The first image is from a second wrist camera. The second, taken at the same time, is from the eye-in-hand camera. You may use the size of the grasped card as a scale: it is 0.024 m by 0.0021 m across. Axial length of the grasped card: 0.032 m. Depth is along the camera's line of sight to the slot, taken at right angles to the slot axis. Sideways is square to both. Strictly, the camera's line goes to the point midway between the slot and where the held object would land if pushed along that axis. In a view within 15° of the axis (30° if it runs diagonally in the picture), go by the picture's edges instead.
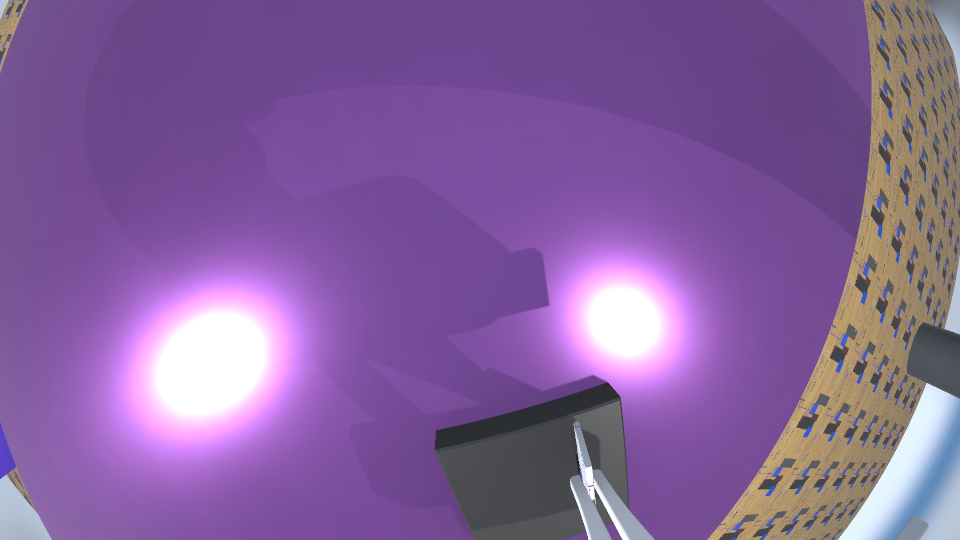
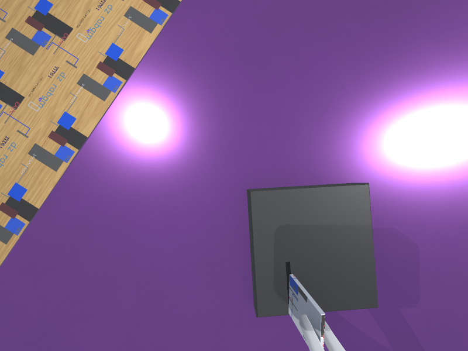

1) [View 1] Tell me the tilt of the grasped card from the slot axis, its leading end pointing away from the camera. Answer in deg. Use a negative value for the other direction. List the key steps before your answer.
If it were straight, the grasped card would be seen about 41° from end-on
It's seen about 32° from end-on
Its back end leans 41 - 32 = 9° nearer to the camera, so its leading end points further from the camera
Answer: 9
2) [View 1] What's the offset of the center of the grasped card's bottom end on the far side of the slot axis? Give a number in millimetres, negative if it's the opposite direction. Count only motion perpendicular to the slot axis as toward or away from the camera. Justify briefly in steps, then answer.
View 1: leading end at [579, 447], slot at [578, 452]
View 2: leading end at [290, 293], slot at [289, 282]
Let g be the gap along the axis, d the offset away from view 1's camera, and s the offset to the right in view 1
s ≈ 1.3 mm
In view 1 it looks -1.5 mm out along the axis: 0.67 g + 0.74 d = -1.5
In view 2 it looks 5.0 mm out along the axis: 0.48 g - 0.85 d - 0.23 s = 5.0
Solving: g = 2.9 mm, d = -4.6 mm
Answer: -4.6
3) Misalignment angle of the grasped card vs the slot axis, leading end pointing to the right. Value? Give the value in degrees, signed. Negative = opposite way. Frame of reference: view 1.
6
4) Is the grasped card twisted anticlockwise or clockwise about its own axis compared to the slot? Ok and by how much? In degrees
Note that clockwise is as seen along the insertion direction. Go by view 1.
clockwise, 2°
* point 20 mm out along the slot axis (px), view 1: [593, 483]
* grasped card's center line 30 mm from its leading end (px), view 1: [591, 492]
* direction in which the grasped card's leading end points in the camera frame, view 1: [0.12, -0.05, 0.99]
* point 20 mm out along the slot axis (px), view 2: [300, 301]
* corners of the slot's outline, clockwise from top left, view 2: [285, 262], [290, 261], [292, 303], [288, 303]
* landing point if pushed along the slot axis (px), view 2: [289, 290]
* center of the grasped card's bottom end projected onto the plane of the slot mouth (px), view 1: [577, 443]
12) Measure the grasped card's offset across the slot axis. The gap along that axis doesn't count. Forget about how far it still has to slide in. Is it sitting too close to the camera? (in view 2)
No
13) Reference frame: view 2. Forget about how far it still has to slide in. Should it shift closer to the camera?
Yes
